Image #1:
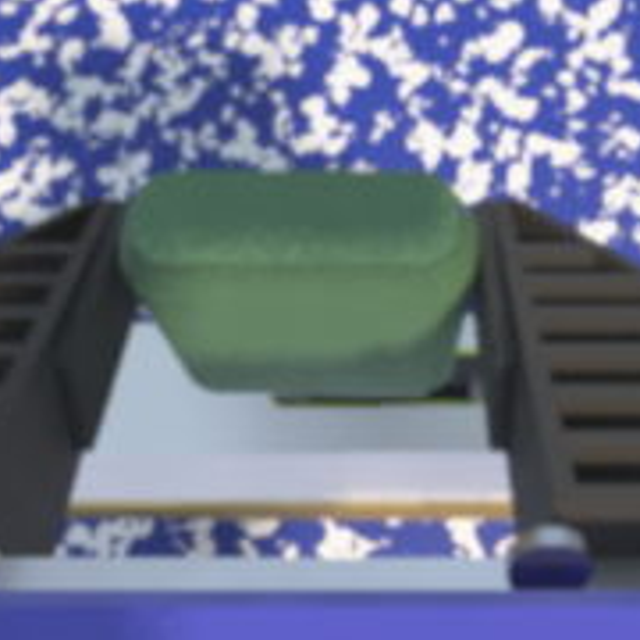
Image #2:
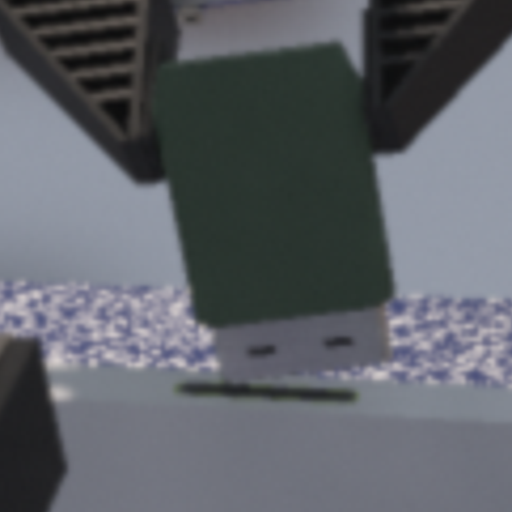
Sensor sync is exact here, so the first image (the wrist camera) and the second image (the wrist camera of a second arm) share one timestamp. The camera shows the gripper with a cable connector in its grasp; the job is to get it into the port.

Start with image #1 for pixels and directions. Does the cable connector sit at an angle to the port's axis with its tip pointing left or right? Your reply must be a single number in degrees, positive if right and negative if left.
-10.0
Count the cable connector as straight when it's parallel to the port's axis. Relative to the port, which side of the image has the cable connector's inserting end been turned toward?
Left
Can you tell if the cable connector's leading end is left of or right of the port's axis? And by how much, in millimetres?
left, 6.6 mm
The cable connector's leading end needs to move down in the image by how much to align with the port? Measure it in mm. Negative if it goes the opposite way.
-0.4
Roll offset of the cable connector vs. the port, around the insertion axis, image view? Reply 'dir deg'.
ccw 1.6
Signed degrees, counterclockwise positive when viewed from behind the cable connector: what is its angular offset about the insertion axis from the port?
+1.6
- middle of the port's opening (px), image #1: (379, 378)
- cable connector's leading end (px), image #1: (324, 375)
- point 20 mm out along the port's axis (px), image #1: (349, 333)
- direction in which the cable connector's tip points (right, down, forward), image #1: [0.00, 0.38, 0.93]
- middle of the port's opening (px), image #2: (267, 392)
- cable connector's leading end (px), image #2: (307, 369)
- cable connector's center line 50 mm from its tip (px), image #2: (251, 61)
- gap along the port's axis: 4.2 mm
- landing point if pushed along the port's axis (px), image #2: (307, 393)
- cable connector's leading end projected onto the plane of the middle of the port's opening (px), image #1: (331, 383)
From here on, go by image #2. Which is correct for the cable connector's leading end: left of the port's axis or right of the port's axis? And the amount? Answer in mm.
right, 6.6 mm
